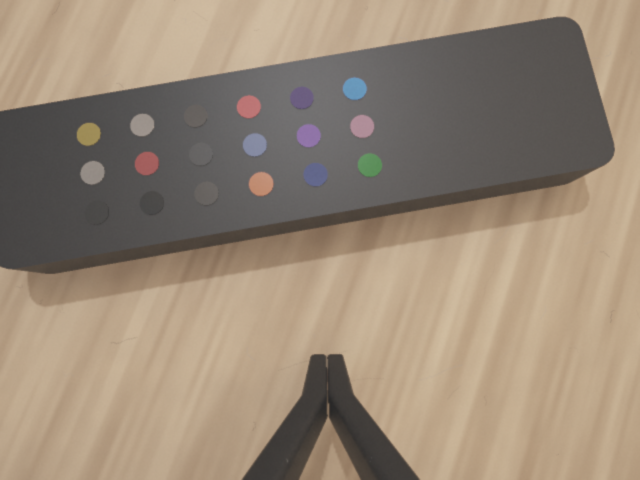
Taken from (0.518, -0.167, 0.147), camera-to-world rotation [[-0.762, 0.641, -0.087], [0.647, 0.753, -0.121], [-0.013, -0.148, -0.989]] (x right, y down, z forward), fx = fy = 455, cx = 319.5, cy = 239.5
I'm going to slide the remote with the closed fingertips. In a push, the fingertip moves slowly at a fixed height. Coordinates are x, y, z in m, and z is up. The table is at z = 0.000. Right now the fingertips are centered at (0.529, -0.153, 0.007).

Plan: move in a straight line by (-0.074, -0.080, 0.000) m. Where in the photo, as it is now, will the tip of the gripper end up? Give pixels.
(339, 31)

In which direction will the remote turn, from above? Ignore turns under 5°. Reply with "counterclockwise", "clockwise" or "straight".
counterclockwise

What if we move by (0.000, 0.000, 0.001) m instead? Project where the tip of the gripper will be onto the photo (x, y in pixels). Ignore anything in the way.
(327, 368)

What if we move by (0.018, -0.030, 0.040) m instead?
(174, 338)

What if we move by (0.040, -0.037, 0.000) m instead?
(147, 358)
